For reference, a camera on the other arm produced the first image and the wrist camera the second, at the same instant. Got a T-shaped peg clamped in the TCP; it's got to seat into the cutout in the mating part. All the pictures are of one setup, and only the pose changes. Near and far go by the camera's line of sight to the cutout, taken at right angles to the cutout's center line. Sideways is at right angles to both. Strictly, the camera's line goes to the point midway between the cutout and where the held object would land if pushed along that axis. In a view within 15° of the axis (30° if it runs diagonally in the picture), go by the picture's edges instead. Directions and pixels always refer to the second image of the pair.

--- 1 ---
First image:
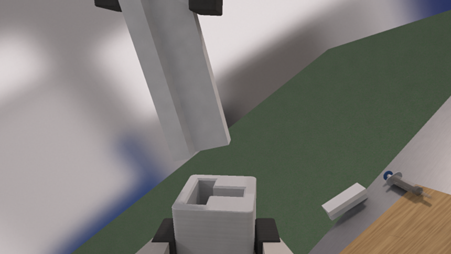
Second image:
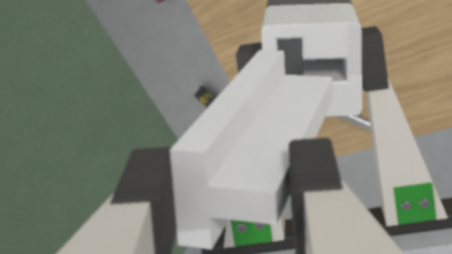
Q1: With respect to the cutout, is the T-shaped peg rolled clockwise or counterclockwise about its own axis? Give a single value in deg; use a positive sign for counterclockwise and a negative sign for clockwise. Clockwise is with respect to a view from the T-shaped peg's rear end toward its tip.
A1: 0

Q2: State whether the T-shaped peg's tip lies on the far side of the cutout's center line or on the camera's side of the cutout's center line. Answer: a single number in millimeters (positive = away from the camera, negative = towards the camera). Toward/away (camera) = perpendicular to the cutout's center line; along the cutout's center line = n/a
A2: -3.2

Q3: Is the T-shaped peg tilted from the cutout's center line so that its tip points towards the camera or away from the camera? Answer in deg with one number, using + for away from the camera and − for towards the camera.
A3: 0

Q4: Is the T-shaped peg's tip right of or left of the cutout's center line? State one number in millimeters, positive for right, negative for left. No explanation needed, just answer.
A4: -6.3
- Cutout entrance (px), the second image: [312, 71]
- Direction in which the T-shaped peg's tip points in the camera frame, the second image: [0.23, -0.22, 0.95]

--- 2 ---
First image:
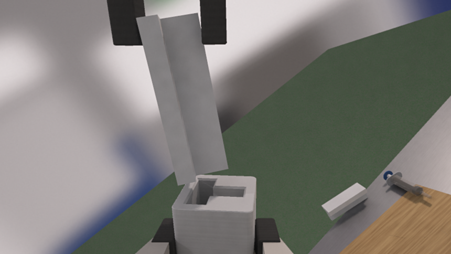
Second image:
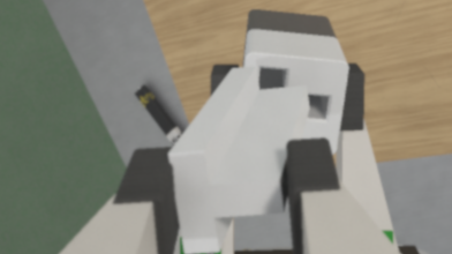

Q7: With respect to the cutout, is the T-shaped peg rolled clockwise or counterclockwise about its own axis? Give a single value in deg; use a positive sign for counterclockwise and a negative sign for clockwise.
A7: +14

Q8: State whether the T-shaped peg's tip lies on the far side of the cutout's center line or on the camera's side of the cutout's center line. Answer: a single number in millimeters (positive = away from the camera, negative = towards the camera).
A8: -6.7

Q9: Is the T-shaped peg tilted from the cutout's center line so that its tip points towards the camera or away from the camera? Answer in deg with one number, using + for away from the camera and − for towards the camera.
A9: +5

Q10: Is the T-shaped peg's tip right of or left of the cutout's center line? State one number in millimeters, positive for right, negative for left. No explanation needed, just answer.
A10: -7.1
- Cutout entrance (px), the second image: [292, 105]
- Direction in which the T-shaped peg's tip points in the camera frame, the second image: [0.10, -0.14, 0.98]

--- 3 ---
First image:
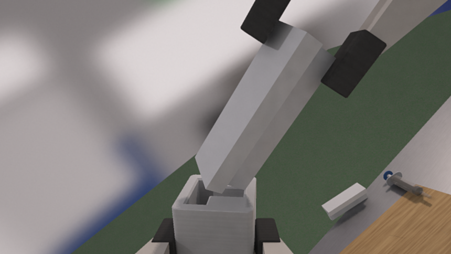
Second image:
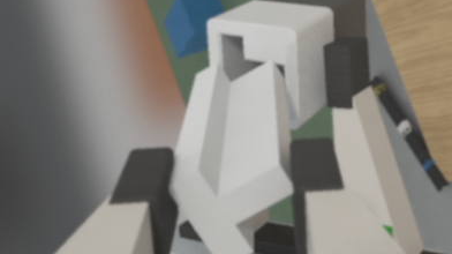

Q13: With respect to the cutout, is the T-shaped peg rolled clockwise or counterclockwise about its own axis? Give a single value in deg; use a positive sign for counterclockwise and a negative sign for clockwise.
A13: +27

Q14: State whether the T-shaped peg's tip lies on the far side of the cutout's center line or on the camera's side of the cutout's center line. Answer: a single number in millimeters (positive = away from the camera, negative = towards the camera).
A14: -1.3

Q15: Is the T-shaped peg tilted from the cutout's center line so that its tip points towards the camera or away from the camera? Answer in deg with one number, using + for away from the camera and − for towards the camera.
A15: +27

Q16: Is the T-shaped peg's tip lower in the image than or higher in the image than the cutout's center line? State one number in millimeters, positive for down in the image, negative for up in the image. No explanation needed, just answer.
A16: +2.9
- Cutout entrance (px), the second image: [251, 73]
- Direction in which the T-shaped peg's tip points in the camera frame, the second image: [-0.06, -0.22, 0.97]

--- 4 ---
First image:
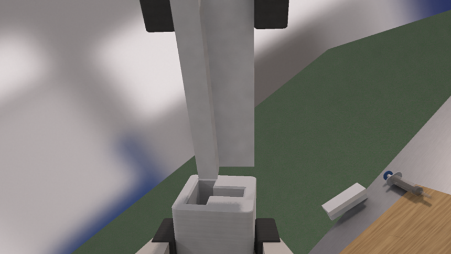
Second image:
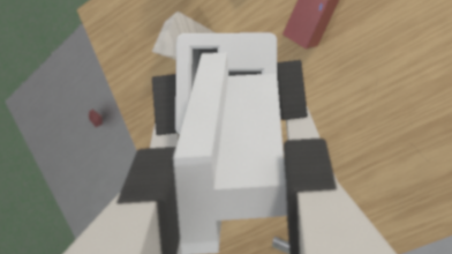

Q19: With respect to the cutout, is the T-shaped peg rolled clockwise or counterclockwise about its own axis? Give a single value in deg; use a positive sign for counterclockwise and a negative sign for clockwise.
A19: +3

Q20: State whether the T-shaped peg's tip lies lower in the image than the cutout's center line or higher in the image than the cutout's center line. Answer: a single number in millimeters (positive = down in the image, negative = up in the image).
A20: -0.2

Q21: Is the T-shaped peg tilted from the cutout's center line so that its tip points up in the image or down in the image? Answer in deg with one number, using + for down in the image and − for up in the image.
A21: -17

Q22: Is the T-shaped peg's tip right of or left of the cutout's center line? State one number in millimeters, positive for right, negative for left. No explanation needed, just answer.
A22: +5.9
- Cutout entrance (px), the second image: [226, 83]
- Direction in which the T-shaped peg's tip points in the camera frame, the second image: [-0.06, -0.22, 0.97]

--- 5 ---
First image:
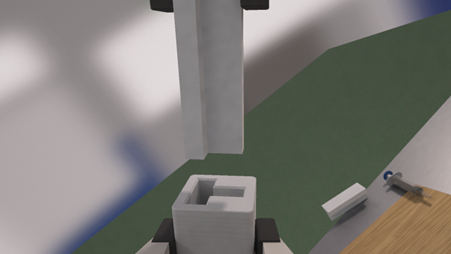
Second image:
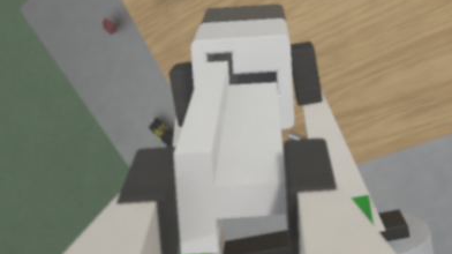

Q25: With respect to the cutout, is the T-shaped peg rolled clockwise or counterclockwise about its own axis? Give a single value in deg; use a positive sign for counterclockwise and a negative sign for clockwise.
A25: -1

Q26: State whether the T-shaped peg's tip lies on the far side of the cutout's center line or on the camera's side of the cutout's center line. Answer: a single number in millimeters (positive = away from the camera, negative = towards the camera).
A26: -3.4

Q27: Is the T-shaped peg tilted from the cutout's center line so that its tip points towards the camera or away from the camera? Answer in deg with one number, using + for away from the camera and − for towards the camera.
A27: 0

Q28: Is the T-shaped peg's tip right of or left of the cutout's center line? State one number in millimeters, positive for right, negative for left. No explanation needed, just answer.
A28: -0.4
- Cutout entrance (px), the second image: [243, 85]
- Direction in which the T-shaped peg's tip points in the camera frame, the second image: [-0.06, -0.16, 0.98]

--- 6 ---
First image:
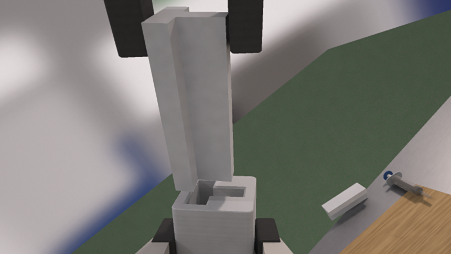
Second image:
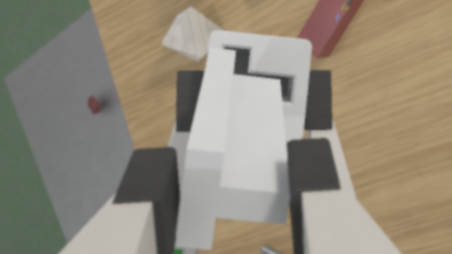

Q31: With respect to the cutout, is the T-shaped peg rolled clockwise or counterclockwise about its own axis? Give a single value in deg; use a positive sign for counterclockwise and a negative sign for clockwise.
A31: -2

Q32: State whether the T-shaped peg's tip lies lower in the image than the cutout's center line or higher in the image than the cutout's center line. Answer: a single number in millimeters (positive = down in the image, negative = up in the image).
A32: -0.7

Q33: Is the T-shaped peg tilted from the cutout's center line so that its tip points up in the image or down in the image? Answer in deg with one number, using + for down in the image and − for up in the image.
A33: -17

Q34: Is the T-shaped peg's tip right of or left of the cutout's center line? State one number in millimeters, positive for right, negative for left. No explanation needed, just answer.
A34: -5.0
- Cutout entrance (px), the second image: [256, 86]
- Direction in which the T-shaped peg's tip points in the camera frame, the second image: [-0.06, -0.22, 0.97]
